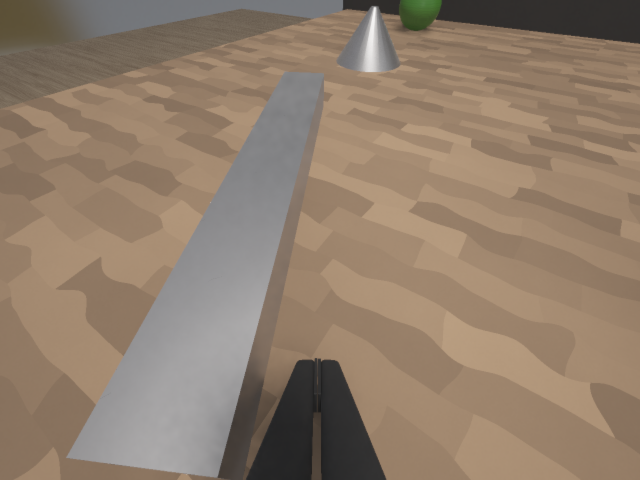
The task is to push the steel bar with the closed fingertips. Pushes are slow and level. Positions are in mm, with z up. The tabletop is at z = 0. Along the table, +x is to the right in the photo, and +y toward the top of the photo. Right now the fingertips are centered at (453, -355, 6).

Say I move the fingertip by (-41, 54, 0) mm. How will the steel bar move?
It slides, and turns clockwise by about 15° (seen from above).

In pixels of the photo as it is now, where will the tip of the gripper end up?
(233, 248)
